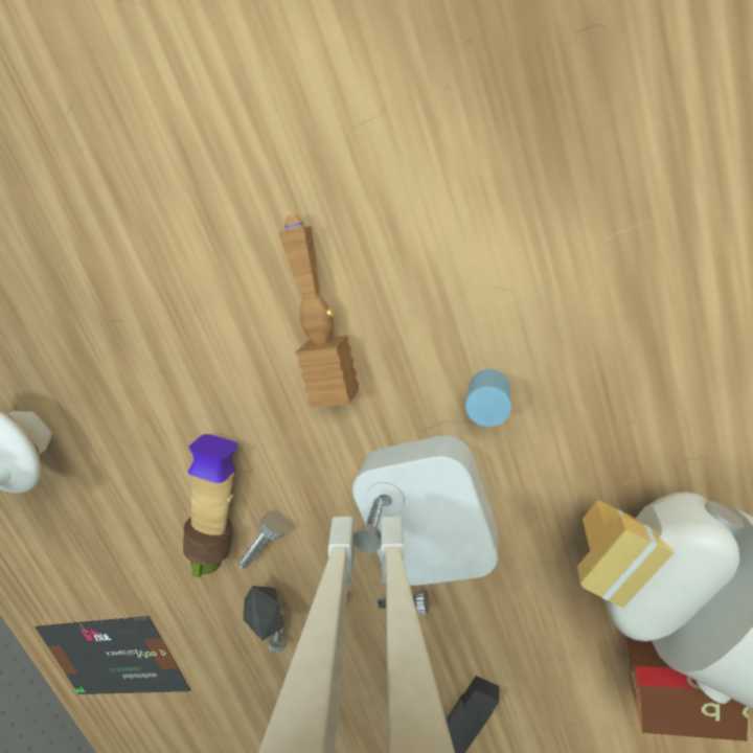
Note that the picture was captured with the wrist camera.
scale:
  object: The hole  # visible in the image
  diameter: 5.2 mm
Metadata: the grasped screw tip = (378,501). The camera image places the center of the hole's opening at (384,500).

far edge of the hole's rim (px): (382,506)
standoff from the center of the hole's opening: 2.5 mm
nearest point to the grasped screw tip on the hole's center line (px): (383,504)
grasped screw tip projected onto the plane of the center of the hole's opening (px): (380,497)
